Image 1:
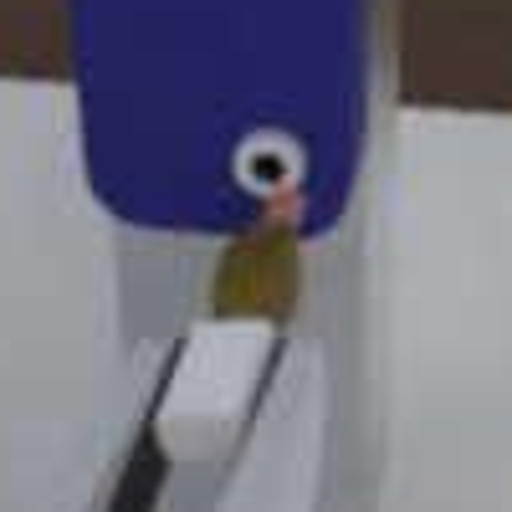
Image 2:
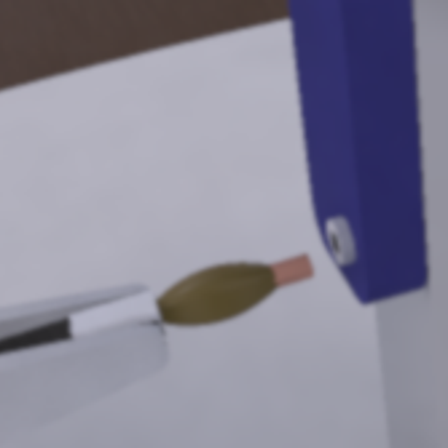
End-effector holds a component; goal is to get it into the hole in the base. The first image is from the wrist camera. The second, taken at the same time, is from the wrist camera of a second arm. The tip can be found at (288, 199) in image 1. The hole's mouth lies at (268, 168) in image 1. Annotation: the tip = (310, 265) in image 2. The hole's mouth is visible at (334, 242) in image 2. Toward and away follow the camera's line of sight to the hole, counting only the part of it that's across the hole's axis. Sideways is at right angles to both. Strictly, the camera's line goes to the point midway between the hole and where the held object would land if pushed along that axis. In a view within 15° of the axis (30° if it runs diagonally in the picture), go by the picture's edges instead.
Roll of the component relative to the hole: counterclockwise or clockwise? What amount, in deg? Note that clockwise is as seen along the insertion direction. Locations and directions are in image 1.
Can't tell exactly from this view: probably between 5.0° counterclockwise and 45.0° counterclockwise. I'd look again from closer, or from another side.
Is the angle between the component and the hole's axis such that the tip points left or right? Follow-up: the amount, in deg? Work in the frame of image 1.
Right, 0.4°
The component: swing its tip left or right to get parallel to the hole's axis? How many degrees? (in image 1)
Left, 0.4°
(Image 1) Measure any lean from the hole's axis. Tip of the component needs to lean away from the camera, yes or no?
Yes
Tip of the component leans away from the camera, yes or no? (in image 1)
No
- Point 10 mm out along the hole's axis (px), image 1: (253, 207)
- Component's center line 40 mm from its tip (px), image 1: (212, 409)
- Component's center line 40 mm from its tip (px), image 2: (99, 330)
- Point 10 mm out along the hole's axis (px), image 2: (283, 256)
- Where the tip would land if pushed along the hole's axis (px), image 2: (341, 256)
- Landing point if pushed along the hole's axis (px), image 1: (297, 176)
